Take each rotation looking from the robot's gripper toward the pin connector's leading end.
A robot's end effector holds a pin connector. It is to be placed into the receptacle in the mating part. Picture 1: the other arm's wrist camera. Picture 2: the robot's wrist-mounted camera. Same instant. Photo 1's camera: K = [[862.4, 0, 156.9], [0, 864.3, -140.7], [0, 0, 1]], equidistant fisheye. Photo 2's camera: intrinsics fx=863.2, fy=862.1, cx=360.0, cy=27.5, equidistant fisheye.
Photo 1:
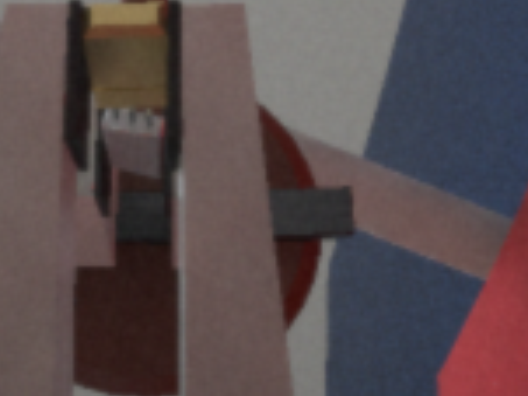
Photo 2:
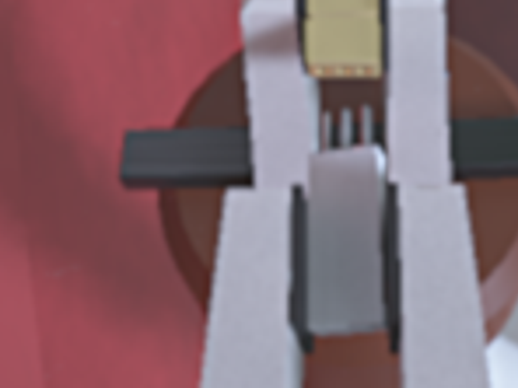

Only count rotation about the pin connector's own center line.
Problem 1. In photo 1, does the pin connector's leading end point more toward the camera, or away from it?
toward
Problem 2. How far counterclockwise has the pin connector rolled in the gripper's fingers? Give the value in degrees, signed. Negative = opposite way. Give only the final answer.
+14
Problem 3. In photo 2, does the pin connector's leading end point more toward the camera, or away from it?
away
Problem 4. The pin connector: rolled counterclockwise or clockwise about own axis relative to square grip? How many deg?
counterclockwise, 14°
